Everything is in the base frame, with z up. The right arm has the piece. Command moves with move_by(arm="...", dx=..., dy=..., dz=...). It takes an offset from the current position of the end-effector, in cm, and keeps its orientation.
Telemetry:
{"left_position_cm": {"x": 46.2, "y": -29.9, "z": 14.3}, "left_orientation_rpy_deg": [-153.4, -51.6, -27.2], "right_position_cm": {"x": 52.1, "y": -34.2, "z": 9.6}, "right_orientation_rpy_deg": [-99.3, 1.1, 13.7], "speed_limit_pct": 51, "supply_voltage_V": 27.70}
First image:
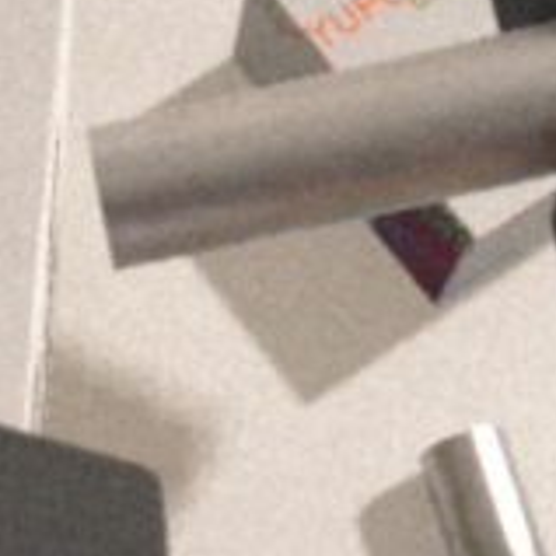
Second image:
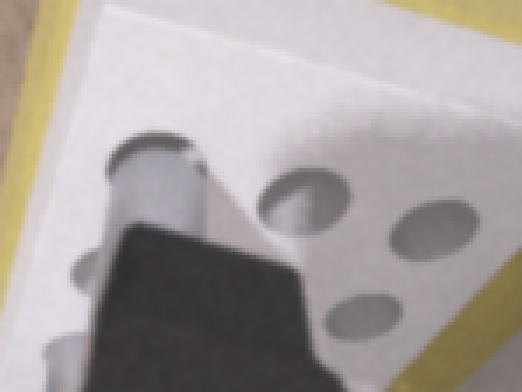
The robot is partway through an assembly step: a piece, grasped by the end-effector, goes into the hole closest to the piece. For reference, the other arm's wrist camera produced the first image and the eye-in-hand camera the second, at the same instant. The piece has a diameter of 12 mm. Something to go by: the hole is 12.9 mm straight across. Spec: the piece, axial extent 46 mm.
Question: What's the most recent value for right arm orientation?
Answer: [-99.3, 1.1, 13.7]
